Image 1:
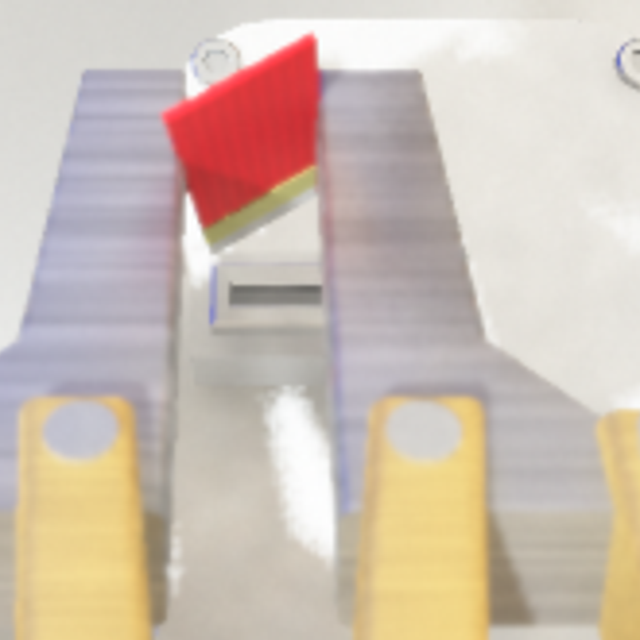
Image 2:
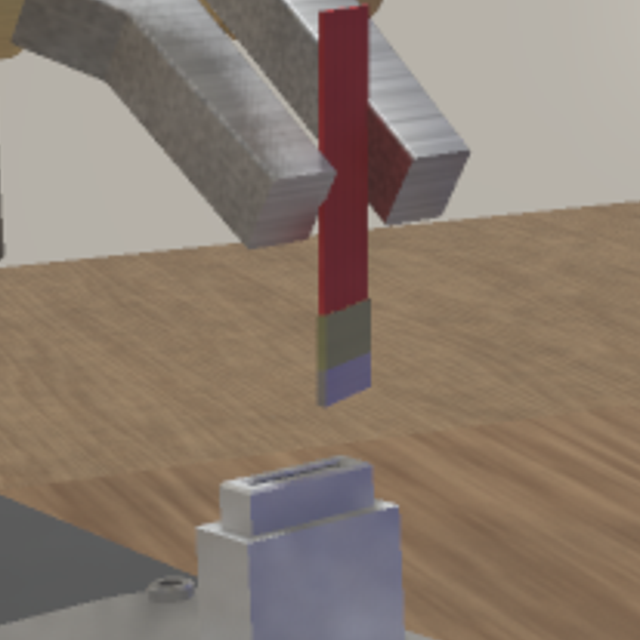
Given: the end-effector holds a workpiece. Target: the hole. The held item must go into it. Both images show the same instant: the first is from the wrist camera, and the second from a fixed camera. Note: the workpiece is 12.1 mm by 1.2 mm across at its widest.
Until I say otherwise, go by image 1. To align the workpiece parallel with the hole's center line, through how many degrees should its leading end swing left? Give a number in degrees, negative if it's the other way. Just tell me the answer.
3
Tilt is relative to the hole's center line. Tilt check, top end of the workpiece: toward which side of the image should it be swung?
Right
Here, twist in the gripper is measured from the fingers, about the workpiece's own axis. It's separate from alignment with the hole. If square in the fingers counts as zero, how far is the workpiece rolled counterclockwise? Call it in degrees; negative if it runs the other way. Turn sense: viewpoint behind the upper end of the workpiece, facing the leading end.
29
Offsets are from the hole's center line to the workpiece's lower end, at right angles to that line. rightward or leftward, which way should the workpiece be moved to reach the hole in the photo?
rightward
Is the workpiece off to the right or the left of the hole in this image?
The left
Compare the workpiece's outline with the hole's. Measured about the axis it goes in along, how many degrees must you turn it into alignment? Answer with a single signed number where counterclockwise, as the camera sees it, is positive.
-29 degrees
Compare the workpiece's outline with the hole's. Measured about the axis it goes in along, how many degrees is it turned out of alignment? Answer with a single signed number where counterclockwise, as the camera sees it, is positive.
+29 degrees
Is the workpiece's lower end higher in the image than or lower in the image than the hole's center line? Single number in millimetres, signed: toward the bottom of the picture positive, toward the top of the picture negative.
-5.1
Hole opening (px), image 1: [299, 293]
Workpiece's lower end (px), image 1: [266, 217]
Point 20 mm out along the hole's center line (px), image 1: [305, 248]
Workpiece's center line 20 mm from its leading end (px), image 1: [256, 160]
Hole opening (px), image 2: [296, 472]
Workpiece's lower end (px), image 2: [343, 396]
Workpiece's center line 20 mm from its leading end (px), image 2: [344, 216]
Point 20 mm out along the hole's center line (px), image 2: [288, 295]
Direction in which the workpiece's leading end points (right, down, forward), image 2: [-0.01, 1.00, 0.07]
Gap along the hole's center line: 8.8 mm
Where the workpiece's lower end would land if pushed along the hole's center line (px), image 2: [347, 474]
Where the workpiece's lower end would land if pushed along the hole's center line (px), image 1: [266, 238]
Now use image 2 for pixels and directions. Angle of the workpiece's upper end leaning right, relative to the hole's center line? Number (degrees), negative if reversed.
2
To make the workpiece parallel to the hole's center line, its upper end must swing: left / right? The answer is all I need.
Left
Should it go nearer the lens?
No
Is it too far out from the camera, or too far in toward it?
Too far in toward the camera, 2.3 mm.
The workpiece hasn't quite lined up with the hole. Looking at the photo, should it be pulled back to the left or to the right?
It should be pulled back to the left.
